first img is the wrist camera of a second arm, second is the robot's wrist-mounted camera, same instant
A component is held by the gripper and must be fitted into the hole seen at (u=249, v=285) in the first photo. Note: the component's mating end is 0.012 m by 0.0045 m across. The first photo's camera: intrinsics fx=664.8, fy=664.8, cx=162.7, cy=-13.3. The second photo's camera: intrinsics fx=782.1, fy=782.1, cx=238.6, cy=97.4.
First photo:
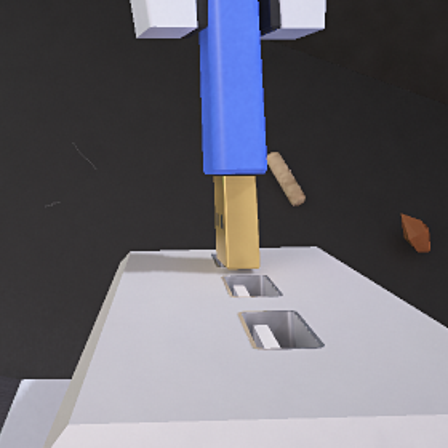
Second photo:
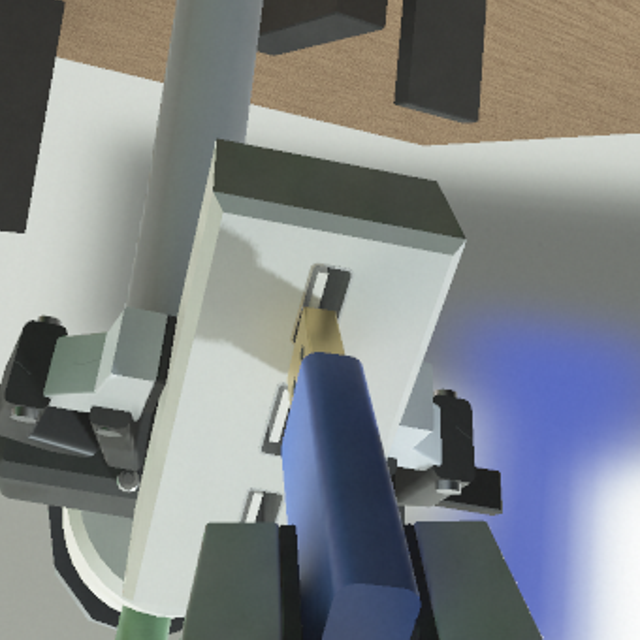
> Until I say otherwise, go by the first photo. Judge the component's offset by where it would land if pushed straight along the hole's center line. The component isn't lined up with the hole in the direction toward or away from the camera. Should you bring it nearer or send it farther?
Nearer
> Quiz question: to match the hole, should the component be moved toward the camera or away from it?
Toward it
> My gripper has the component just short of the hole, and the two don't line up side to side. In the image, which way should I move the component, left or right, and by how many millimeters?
Right, 1 mm
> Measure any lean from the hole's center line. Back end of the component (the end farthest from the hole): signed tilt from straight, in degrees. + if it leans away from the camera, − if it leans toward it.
2.0°
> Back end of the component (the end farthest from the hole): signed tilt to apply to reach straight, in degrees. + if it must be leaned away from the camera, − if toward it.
-2.0°
